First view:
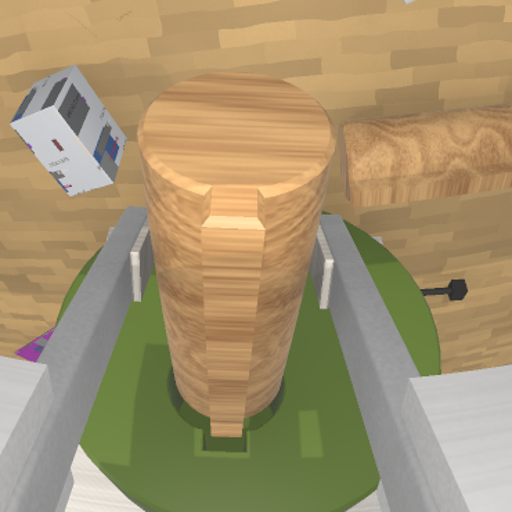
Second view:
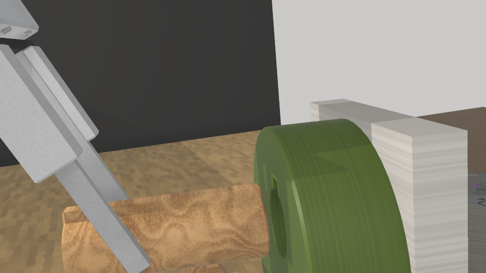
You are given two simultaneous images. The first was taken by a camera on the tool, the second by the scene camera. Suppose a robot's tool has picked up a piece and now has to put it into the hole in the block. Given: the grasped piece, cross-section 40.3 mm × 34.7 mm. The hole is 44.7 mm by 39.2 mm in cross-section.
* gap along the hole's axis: 8 mm
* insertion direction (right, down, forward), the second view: [0.98, -0.11, 0.14]
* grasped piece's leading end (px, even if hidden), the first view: [228, 373]
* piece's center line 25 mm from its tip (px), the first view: [229, 339]
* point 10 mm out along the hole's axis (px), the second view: [260, 225]
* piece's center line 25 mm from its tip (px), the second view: [219, 230]
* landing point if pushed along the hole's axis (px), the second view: [277, 222]
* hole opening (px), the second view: [277, 222]
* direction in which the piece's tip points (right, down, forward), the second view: [0.98, -0.11, 0.13]
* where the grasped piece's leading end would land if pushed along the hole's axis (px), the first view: [228, 382]
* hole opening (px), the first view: [226, 381]
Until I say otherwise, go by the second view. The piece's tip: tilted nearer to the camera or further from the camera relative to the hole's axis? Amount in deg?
0 deg
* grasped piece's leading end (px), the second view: [263, 224]
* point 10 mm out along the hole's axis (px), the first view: [226, 370]
